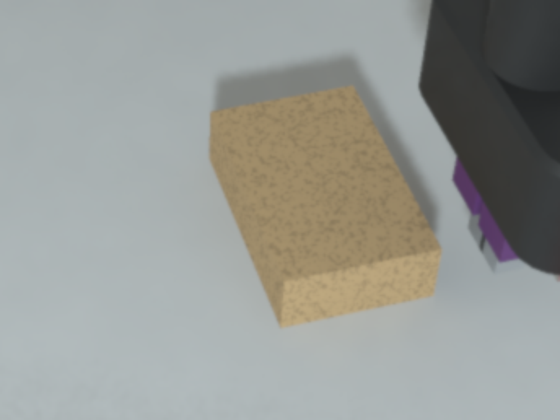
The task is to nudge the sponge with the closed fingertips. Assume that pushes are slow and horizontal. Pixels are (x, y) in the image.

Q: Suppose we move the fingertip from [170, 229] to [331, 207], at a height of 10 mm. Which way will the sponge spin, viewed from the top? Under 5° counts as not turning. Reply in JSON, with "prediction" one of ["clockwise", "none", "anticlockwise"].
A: {"prediction": "none"}
